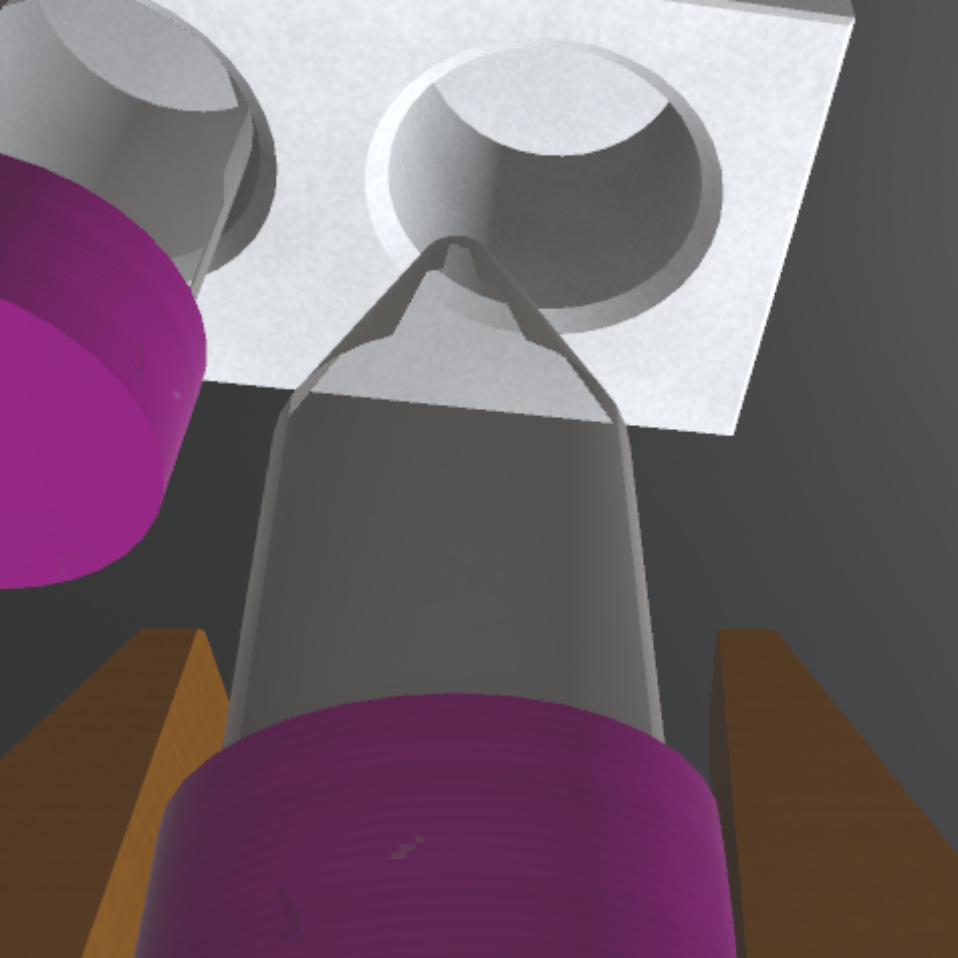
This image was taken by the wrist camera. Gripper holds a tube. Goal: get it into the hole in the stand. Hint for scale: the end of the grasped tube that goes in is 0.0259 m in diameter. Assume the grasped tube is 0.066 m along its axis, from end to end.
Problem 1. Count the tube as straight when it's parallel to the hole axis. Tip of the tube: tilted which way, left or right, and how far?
4° to the left
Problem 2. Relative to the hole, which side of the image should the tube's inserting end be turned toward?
Right
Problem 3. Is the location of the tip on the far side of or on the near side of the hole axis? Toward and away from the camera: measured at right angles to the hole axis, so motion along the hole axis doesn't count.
far side
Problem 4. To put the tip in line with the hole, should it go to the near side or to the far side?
near side
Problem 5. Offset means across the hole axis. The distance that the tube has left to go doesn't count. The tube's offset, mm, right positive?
-7.0 mm
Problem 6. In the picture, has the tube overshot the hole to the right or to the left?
It has overshot to the left.
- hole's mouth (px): x=544, y=199
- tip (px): x=457, y=265
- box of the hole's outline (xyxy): [386, 57, 702, 320]
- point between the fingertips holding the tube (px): x=466, y=678
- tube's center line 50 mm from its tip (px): x=446, y=797
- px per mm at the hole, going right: 11.0
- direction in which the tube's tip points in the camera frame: [-0.07, -0.67, 0.74]
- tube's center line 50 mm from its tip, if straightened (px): x=380, y=797
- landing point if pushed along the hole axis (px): x=466, y=201
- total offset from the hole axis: 7.1 mm
